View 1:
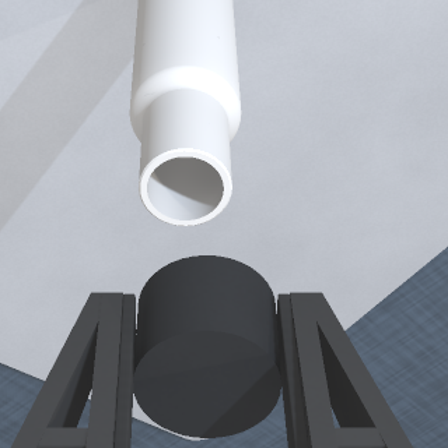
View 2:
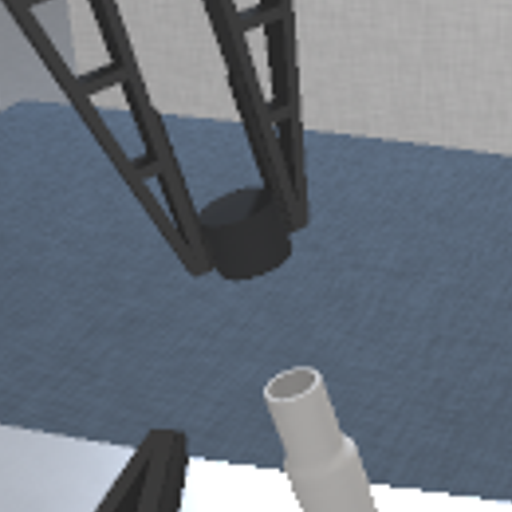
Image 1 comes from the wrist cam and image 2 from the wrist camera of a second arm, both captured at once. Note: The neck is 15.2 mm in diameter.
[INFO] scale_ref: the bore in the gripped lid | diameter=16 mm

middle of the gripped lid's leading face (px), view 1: (206, 307)
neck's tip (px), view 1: (185, 189)
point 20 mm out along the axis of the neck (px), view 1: (185, 264)
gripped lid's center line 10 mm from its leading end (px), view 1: (206, 358)
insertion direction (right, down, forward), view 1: [0.00, -0.50, 0.87]
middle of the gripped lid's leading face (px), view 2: (255, 260)
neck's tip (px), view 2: (291, 384)
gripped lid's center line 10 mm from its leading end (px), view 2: (242, 224)
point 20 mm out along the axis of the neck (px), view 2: (266, 317)
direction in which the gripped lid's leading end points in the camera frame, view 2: [0.28, 0.84, 0.46]
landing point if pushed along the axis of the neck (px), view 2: (297, 374)
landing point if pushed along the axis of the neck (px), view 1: (203, 173)
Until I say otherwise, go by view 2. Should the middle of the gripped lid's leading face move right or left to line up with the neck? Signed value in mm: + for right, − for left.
-2.2
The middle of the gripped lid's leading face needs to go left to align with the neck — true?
yes
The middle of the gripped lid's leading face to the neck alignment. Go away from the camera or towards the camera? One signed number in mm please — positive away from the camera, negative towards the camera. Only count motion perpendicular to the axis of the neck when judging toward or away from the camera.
-3.5
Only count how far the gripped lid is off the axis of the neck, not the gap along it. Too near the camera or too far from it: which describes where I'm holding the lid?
Too far from it.
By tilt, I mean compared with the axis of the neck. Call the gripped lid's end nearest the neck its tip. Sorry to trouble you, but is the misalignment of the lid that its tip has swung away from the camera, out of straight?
Yes
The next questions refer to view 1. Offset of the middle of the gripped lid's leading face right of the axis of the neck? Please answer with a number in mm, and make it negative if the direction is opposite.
3.0
